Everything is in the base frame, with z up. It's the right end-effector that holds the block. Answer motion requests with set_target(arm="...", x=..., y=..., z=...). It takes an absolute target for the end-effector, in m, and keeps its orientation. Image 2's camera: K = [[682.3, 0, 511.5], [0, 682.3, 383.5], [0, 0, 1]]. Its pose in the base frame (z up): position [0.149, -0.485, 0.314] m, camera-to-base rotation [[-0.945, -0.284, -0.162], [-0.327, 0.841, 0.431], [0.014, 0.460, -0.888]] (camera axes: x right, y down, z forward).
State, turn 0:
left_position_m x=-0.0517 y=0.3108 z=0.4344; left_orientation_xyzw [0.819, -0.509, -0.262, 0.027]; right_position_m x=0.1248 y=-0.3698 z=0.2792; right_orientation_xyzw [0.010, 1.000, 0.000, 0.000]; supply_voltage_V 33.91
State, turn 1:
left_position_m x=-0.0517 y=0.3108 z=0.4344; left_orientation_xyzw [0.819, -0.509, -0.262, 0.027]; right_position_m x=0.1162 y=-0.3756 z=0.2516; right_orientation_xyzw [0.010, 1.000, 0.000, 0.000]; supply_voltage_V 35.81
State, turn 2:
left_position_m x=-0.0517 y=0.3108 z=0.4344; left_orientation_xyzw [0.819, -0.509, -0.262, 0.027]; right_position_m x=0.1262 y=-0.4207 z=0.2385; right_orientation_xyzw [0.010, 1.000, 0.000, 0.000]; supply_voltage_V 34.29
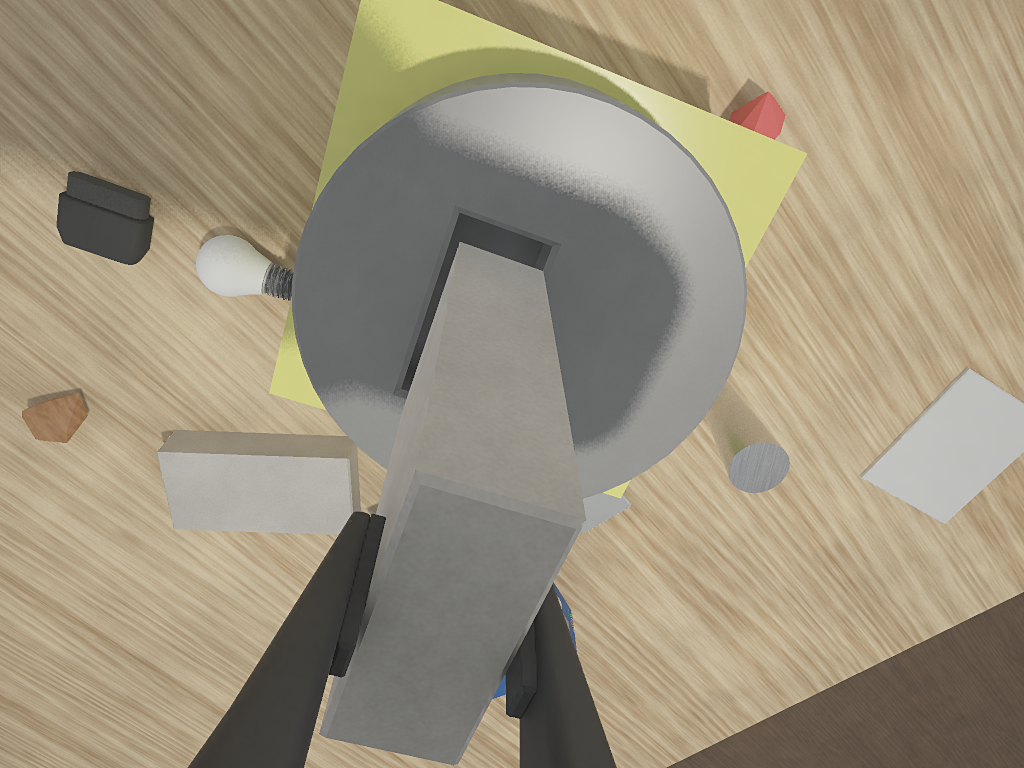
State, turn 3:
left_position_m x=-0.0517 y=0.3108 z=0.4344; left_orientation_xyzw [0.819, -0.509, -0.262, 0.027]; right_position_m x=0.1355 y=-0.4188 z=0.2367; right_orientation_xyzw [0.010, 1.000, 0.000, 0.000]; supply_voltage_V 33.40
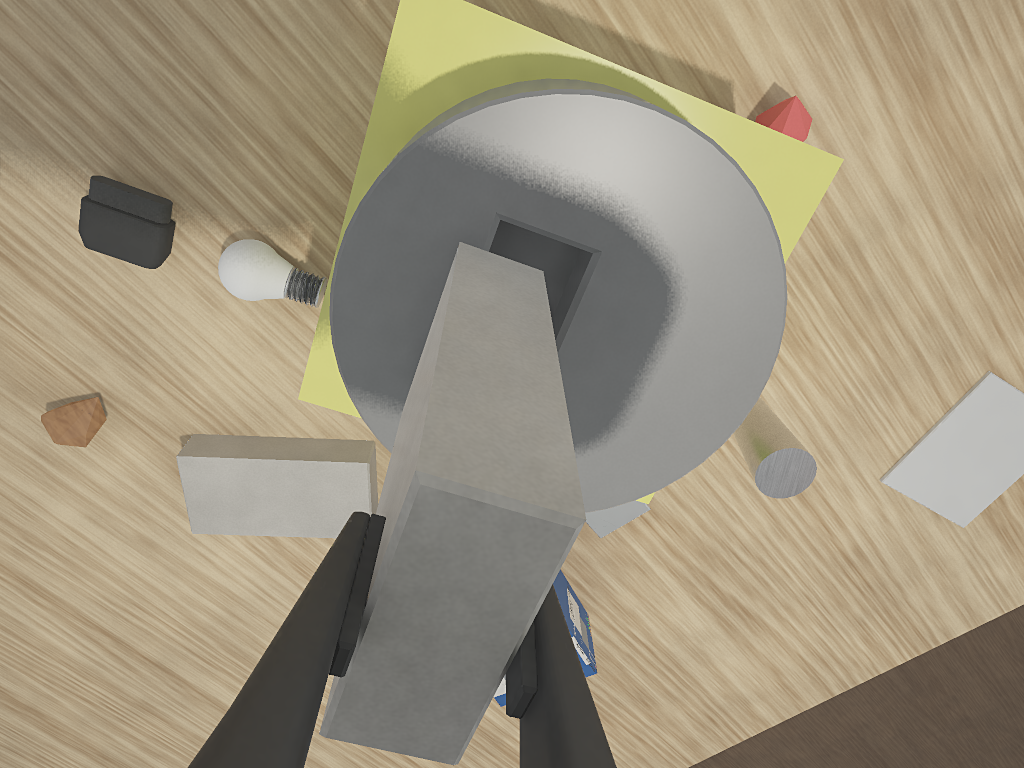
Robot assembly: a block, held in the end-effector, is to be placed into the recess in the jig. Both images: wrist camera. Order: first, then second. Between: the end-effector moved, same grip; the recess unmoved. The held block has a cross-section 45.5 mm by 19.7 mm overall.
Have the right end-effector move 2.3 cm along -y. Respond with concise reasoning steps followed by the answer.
Now at x=0.1355 y=-0.4188 z=0.2367
Move by x=0.0000 y=-0.0230 z=0.0000
x: 0.1355 + 0.0000 = 0.1355
y: -0.4188 - 0.0230 = -0.4418
z: 0.2367 + 0.0000 = 0.2367
=> set_target(arm="right", x=0.1355, y=-0.4418, z=0.2367)
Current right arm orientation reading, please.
[0.010, 1.000, 0.000, 0.000]
